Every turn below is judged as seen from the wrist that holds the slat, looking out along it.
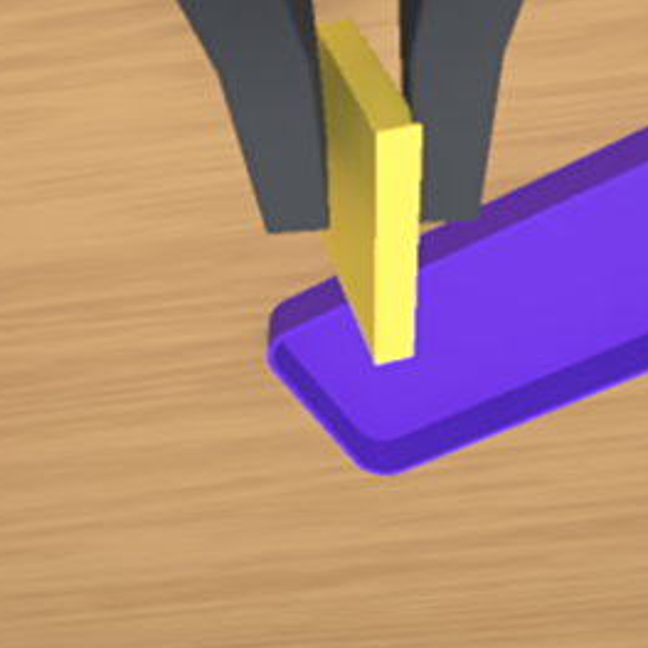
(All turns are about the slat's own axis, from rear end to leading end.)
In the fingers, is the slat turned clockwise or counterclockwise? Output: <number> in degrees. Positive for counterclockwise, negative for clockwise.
15
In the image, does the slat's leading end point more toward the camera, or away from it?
Away
